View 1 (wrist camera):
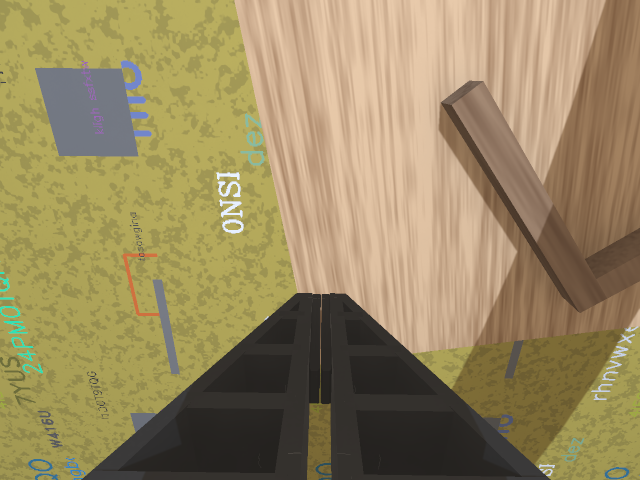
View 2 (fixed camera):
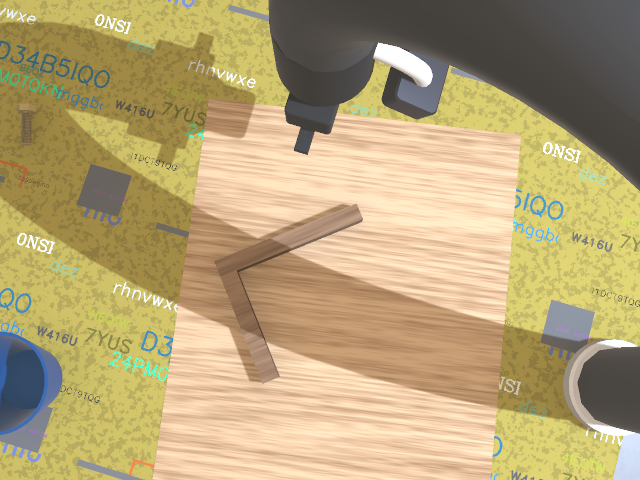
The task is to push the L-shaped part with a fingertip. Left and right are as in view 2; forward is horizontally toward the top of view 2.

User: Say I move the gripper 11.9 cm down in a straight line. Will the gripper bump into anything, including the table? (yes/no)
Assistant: yes
